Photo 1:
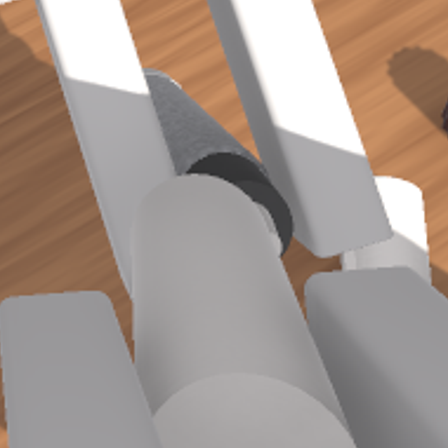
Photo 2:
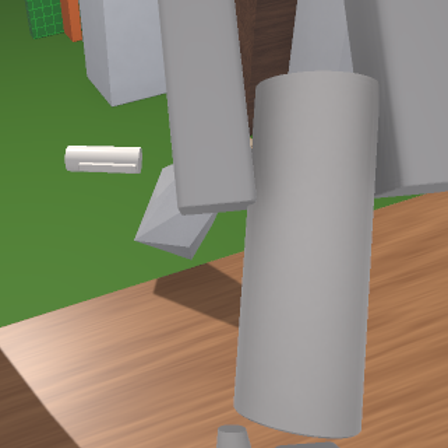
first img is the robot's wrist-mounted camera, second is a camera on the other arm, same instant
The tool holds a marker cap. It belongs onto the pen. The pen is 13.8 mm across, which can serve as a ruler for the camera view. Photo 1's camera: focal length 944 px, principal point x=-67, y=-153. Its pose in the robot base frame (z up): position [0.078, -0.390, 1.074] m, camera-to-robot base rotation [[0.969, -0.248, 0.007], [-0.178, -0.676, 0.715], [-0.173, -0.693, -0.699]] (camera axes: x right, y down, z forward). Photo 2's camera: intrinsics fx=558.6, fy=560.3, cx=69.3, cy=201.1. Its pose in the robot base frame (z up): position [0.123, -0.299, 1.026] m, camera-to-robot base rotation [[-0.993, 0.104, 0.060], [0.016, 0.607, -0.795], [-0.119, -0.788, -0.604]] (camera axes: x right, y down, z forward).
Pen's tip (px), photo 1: x=265, y=247
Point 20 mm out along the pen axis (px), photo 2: x=218, y=296
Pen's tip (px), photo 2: x=231, y=428
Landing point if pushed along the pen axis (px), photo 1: x=195, y=234
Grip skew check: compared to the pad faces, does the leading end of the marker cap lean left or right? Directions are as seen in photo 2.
Left
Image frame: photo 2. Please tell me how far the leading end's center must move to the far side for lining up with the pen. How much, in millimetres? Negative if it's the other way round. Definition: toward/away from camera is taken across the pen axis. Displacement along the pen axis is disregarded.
1.8
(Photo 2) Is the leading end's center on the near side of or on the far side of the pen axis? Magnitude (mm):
1.8 mm to the near side
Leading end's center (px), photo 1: x=199, y=240
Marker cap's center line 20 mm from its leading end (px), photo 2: x=303, y=279
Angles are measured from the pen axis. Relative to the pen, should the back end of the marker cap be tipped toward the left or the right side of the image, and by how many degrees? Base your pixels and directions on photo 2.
Toward the left side, 10 degrees
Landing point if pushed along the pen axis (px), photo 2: x=296, y=433
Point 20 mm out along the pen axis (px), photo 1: x=325, y=318
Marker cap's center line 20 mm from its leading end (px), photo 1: x=214, y=313
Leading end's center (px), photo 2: x=294, y=417
